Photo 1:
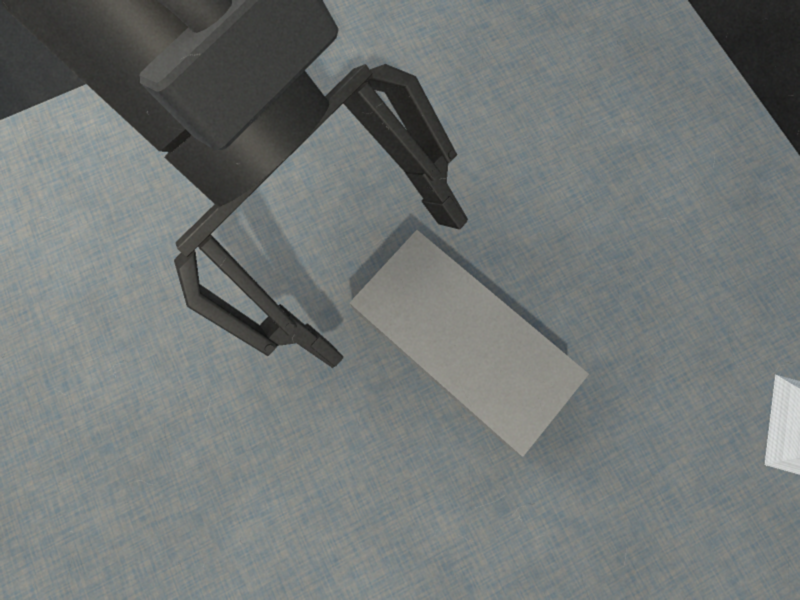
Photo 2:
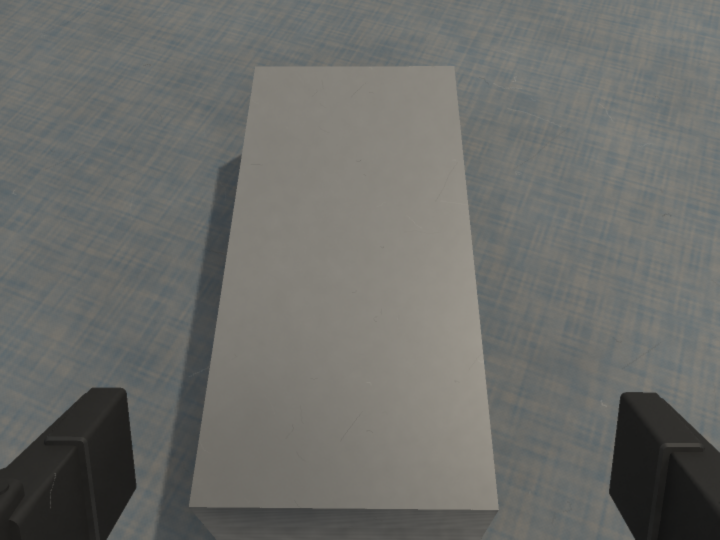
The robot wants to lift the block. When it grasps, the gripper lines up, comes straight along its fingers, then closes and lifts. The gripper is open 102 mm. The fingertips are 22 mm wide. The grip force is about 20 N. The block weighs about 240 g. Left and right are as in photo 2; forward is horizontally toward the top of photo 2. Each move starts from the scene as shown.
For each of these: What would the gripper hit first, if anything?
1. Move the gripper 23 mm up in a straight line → Nothing
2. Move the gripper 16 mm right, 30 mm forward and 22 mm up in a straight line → Nothing
